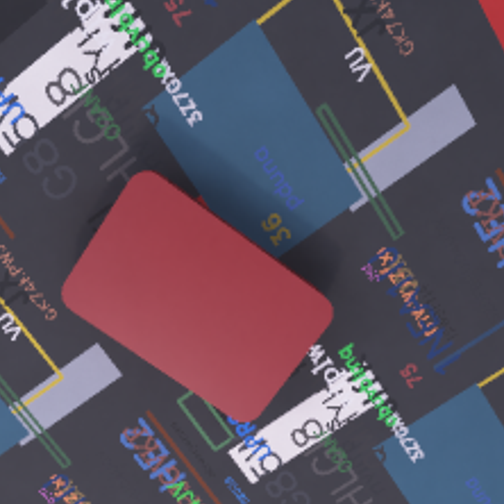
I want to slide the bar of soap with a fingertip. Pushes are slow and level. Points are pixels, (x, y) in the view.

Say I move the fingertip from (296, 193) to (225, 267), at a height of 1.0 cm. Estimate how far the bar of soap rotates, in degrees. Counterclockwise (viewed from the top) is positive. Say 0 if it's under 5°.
0
